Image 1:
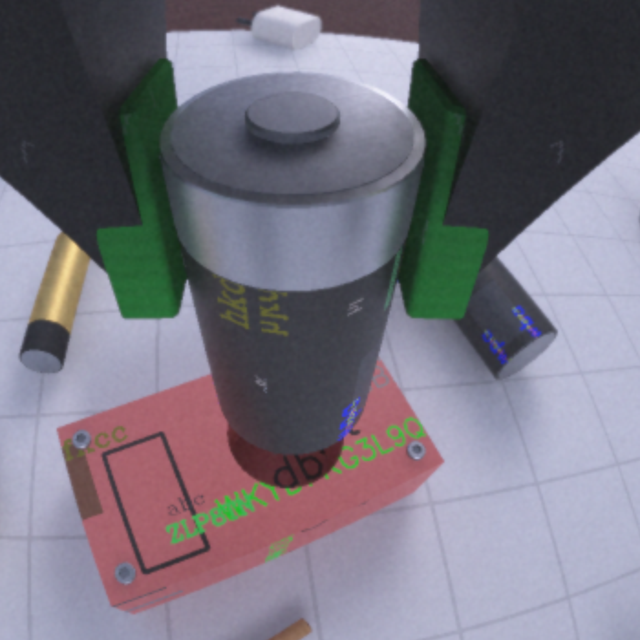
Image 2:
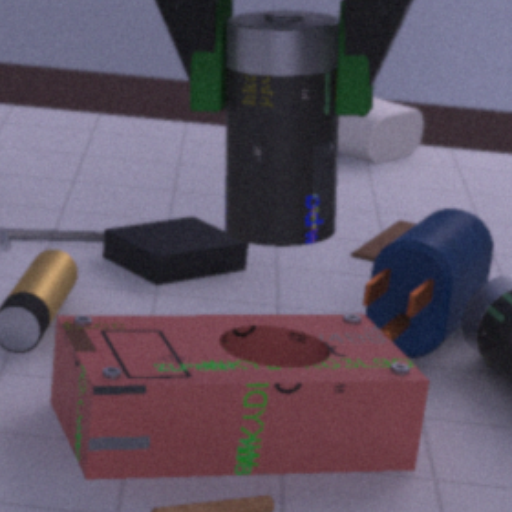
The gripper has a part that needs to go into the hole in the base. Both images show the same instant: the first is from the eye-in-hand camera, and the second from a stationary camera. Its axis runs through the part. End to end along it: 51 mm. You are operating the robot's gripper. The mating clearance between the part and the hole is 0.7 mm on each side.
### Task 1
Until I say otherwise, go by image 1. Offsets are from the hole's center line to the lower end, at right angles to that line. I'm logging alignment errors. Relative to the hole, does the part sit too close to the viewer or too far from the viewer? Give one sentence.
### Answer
It sits too close to the viewer.
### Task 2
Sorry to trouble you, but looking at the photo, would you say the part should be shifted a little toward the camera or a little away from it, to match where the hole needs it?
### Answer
away
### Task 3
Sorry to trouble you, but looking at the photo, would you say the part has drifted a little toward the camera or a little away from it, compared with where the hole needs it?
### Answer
toward
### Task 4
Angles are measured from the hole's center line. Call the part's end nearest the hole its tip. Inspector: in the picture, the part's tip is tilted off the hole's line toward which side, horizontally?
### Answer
Right
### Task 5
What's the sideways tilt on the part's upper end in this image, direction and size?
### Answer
Left, 6°
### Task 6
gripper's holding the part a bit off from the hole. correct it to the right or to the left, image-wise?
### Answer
to the right
